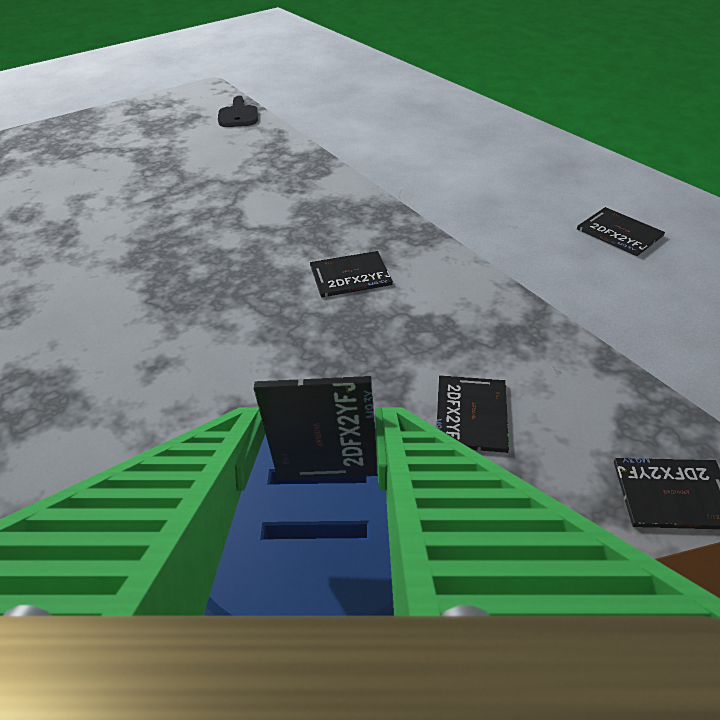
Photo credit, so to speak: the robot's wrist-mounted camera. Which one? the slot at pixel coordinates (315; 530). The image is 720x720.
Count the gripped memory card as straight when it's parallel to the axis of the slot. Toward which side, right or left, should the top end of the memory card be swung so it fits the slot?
right
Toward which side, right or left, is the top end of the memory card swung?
left
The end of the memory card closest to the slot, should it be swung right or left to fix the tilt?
It should be swung left.
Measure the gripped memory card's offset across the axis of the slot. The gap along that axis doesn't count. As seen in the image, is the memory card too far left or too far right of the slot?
Too far right
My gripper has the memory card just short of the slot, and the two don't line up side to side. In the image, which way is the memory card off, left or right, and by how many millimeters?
Right, 4.6 mm
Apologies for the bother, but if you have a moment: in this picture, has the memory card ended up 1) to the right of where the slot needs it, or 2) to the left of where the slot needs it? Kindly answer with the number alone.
1
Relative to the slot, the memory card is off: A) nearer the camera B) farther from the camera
B
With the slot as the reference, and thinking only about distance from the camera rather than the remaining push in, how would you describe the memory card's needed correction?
Closer to the camera
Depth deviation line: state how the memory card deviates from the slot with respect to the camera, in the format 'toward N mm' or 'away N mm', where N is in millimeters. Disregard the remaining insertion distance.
away 4.7 mm
